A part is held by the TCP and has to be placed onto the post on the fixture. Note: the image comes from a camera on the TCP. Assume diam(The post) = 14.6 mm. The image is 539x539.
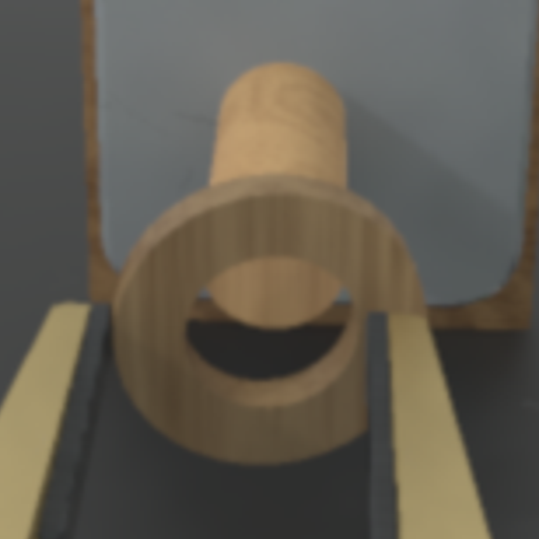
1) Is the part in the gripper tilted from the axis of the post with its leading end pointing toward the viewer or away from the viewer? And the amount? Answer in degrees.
0°

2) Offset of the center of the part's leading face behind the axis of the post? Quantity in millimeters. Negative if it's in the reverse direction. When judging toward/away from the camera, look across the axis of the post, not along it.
2.8

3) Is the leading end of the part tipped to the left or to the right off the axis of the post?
Left

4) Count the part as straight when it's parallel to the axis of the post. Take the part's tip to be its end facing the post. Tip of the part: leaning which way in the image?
Left
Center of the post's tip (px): (273, 264)
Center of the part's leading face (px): (266, 308)
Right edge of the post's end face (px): (346, 269)
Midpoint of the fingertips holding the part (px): (239, 327)
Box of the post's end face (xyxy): [200, 200, 346, 327]
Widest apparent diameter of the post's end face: 146 px
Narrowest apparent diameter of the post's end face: 127 px
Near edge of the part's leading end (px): (275, 172)
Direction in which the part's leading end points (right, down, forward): [-0.09, -0.36, 0.93]
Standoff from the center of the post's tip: 3.8 mm
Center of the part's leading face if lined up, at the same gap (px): (271, 284)
